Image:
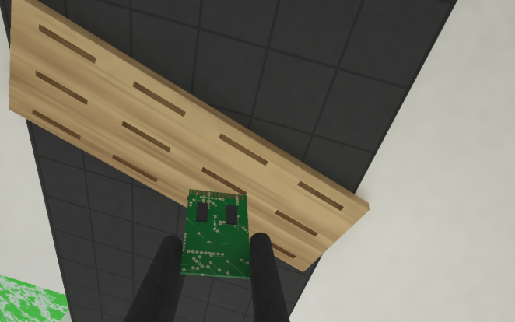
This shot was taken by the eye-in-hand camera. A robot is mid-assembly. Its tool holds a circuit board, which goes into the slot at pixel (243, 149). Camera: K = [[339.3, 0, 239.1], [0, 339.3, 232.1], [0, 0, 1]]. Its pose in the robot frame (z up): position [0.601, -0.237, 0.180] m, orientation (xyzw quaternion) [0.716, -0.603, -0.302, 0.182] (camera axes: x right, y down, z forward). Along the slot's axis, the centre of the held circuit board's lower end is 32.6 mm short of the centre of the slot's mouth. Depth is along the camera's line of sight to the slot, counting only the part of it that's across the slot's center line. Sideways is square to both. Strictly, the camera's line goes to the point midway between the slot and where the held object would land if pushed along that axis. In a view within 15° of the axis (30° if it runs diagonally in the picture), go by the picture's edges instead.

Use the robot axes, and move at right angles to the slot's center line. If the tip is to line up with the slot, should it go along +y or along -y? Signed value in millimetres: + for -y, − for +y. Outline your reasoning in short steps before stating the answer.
Move right ≈ 2.3 mm, along [-0.30, -0.95, 0.00]
Move to the far side ≈ -10.6 mm, along [-0.95, 0.30, 0.00]
y: 2.3 × -0.95 + -10.6 × 0.3 = -5.4 mm
Answer: 5.4
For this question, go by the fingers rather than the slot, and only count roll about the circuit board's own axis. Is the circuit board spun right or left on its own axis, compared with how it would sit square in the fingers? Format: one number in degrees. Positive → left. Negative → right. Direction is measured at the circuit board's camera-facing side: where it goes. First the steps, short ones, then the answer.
Across its tip, its midline runs from (189,189) to (246,196)
Square in the fingers, that would run from (189,194) to (246,192)
So it's rolled about 11° right
Answer: -11
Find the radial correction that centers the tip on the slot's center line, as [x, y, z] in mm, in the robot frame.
[9.4, -5.4, 0.0]
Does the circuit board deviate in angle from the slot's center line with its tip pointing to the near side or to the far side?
Near side
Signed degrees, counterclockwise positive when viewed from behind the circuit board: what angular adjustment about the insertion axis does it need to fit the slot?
-18
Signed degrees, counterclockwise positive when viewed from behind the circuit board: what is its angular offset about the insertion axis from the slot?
+18
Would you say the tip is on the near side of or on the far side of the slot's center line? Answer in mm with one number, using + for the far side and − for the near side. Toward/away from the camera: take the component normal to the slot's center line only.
10.6
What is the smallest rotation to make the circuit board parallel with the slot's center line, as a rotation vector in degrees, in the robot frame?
[-14, 7, 0]
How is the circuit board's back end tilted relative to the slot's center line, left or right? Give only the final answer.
Right
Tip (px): (218,193)
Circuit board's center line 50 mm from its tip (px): (216,274)
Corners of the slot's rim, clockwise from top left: (220,133), (268,161), (265,166), (218,137)
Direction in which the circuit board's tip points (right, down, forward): [-0.02, -0.74, 0.67]
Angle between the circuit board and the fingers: 25 degrees
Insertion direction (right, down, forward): [0.21, -0.62, 0.75]
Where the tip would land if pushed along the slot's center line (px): (232,162)
